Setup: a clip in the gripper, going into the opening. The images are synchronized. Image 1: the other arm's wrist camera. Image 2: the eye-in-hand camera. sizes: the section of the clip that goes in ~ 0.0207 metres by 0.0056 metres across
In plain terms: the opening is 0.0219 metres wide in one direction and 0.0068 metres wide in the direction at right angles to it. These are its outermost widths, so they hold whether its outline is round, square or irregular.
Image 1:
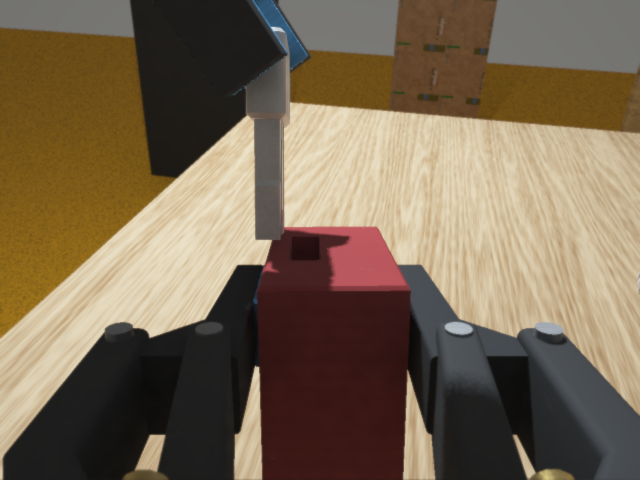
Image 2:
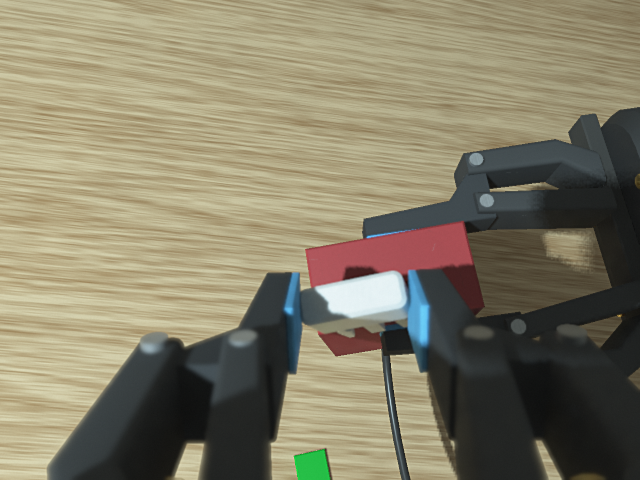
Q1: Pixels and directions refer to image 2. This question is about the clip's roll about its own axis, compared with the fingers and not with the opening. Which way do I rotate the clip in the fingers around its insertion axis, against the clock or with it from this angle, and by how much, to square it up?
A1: With the clock, 8°
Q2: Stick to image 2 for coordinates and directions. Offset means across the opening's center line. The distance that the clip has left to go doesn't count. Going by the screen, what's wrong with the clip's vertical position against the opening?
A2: It's low
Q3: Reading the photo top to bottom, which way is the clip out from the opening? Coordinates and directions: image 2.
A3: Toward the bottom
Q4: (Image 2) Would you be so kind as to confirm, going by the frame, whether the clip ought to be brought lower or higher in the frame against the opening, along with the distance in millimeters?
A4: Higher, 8.6 mm
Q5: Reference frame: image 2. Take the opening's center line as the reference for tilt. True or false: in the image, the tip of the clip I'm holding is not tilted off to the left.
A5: True
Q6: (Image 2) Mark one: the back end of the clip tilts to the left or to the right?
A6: left
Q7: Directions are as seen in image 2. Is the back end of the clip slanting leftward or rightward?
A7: It slants leftward.
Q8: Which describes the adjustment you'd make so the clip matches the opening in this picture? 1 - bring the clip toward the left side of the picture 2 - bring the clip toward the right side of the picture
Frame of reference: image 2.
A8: 2
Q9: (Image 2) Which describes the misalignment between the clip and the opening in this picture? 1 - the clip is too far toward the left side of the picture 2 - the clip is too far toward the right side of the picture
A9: 1
